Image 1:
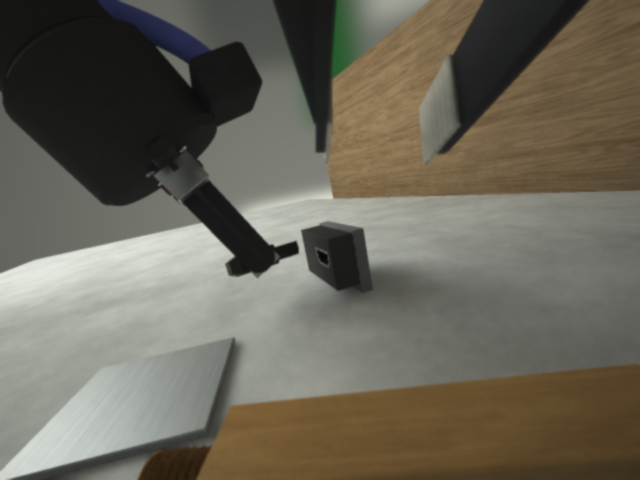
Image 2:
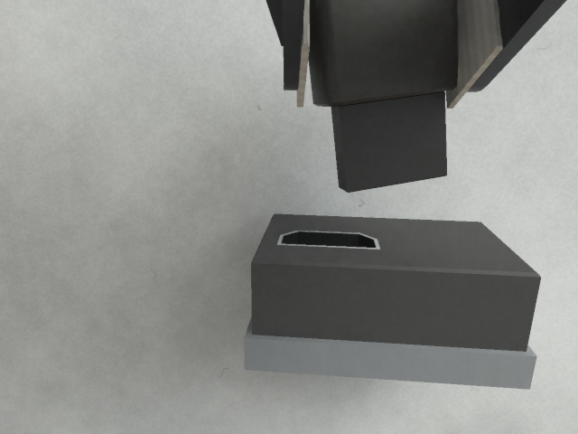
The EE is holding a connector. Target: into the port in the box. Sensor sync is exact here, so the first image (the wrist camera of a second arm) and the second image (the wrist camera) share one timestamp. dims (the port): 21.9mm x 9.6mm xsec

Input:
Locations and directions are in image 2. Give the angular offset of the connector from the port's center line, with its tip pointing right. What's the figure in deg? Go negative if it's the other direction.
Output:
8

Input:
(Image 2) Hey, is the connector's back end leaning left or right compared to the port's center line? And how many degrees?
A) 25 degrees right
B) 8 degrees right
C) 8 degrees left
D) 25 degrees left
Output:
C

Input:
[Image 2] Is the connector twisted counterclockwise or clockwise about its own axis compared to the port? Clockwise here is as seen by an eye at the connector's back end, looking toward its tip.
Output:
counterclockwise

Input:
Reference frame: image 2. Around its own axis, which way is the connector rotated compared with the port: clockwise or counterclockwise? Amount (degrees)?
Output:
counterclockwise, 16 degrees

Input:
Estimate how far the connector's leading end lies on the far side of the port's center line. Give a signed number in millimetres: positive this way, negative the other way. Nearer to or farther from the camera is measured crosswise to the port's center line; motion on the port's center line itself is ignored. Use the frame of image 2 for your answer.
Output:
-7.9

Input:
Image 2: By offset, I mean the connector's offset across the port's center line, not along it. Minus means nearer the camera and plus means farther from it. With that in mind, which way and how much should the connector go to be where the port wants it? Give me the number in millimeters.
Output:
+7.9 mm
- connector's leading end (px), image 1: (293, 248)
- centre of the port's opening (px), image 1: (322, 257)
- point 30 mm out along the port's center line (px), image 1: (282, 269)
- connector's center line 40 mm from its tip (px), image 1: (239, 265)
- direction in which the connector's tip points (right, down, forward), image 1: [0.86, -0.26, 0.45]
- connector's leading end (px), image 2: (388, 180)
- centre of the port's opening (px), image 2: (328, 239)
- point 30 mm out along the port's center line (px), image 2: (333, 110)
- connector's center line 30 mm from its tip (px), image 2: (379, 25)
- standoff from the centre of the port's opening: 16.5 mm
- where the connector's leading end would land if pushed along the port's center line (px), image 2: (382, 254)
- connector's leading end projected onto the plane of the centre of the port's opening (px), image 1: (314, 243)
